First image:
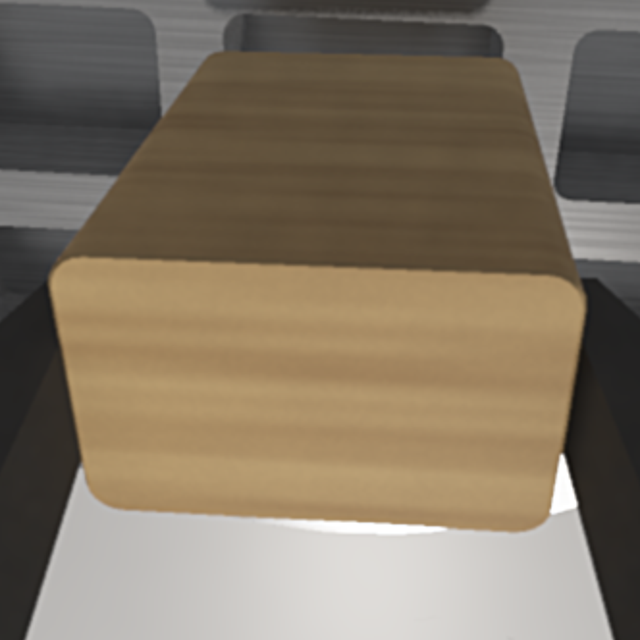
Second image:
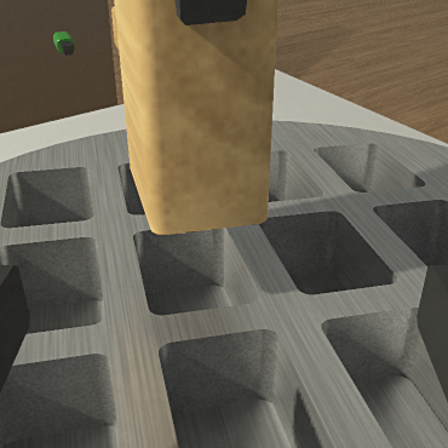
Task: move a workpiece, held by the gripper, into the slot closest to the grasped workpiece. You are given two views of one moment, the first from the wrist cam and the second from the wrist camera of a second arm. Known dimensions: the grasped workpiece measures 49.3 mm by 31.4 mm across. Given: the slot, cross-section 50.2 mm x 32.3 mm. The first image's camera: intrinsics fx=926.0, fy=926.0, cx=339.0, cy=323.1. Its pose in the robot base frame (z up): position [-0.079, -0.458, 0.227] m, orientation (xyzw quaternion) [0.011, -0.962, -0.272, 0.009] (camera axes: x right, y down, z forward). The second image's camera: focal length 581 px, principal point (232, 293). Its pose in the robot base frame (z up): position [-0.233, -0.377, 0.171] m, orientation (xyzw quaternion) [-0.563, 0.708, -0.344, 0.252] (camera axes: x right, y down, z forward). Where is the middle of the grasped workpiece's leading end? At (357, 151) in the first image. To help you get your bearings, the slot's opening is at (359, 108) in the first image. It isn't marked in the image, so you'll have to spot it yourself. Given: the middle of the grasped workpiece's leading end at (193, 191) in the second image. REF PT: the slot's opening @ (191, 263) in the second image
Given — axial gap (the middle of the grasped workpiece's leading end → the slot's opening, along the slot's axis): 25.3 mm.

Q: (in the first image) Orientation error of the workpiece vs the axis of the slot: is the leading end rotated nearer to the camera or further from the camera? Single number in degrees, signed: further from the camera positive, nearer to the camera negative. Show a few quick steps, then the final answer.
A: If it were straight, the workpiece would be seen about 21° from end-on
It's seen about 21° from end-on
Its back end leans 21 - 21 = 0°
So: 0
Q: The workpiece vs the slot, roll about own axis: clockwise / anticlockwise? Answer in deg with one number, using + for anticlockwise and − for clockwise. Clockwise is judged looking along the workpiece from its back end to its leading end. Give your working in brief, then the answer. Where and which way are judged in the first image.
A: Across its leading end, its midline runs from (206, 147) to (512, 156)
Matched to the slot, that would run from (206, 143) to (511, 160)
So it's rolled about 1° anticlockwise
So: +1
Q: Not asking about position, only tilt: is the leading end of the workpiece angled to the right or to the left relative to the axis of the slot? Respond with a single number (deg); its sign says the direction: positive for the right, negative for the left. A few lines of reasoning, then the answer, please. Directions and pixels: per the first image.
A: Leading end at (357, 151)
50 mm back along its center line: (330, 309)
If it were straight, that would be at (332, 309)
The difference has a component of 2.6 px to the left
At about 8.7 px/mm, that's 2.6 / 8.7 = 0.3 mm
Its back end leans asin(0.3 / 50) = 0° that way
So: 0
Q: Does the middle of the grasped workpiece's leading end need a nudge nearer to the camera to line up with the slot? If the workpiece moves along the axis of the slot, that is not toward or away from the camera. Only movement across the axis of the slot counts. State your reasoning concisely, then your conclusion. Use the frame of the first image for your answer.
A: The first image: leading end at (357, 151), slot at (359, 108)
The second image: leading end at (193, 191), slot at (191, 263)
Let g be the gap along the axis, d the offset away from the first image's camera, and s the offset to the right in the first image
s ≈ 0.8 mm
In the first image it looks 6.8 mm out along the axis: 0.32 g + 0.95 d - 0.01 s = 6.8
In the second image it looks 21.1 mm out along the axis: 0.85 g - 0.02 d - 0.53 s = 21.1
Solving: g = 25.3 mm, d = -1.4 mm
So: no
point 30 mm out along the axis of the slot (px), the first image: (349, 169)
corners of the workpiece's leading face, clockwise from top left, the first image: (198, 49), (522, 57), (502, 245), (213, 234)
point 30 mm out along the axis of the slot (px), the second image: (187, 175)
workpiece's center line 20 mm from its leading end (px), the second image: (191, 123)
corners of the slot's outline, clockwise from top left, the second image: (131, 232), (222, 222), (262, 301), (150, 317)
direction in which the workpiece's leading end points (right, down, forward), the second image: [-0.01, 0.82, 0.57]
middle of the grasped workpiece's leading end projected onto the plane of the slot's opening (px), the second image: (195, 264)
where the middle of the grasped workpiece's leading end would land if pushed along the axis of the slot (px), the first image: (365, 102)
